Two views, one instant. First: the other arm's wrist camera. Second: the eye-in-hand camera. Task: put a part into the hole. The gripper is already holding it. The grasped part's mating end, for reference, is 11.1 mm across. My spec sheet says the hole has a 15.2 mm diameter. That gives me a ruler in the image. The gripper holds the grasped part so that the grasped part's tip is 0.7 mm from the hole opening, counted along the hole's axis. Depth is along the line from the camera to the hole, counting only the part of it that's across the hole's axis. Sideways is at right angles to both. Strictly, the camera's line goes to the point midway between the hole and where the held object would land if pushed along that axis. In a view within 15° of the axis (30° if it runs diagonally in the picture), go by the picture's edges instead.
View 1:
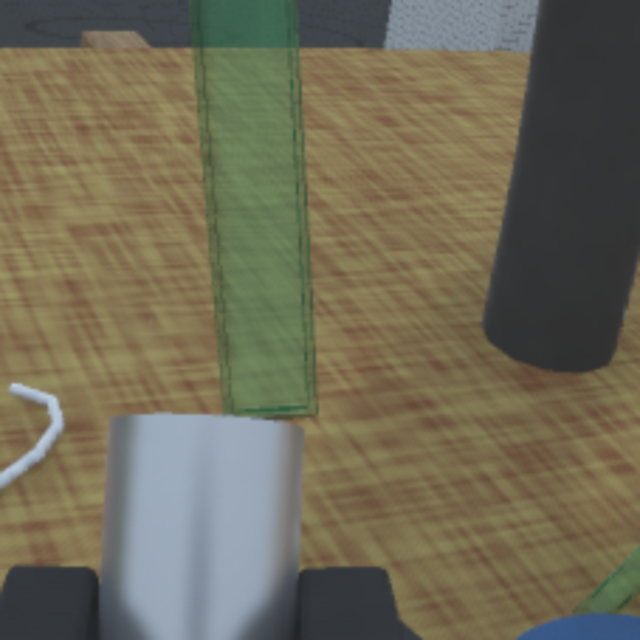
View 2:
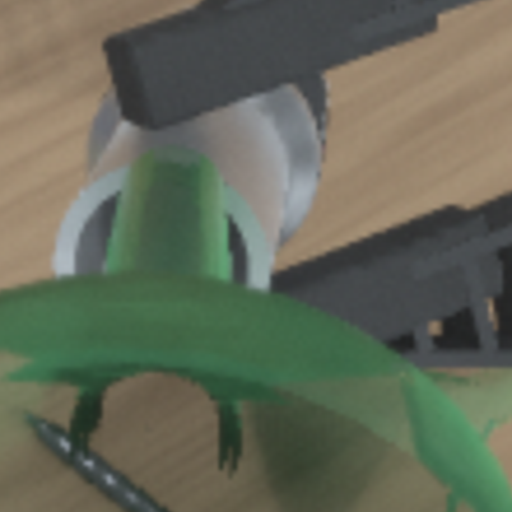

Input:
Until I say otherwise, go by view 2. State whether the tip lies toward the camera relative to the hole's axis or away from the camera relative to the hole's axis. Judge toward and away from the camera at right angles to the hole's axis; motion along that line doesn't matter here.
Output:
Toward
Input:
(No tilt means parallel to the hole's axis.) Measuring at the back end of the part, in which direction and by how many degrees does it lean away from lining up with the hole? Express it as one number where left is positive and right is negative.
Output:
-6°
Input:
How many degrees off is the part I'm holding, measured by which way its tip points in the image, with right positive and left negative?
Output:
-6°
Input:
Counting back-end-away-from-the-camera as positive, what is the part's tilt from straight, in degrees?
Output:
3 degrees
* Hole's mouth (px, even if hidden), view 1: x=206, y=425
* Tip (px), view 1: x=271, y=418
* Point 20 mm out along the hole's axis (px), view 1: x=216, y=223
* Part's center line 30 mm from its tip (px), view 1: x=250, y=111
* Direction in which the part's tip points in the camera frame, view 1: [0.06, 0.98, -0.19]
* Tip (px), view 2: x=173, y=194
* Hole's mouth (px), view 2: x=161, y=266
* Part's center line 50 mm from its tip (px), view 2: x=155, y=443
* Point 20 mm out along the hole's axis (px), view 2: x=135, y=333
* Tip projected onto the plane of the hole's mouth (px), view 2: x=173, y=192
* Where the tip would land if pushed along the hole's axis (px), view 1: x=270, y=425
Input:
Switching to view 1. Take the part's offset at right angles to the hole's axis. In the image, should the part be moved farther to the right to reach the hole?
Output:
No
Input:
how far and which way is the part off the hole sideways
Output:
6 mm right
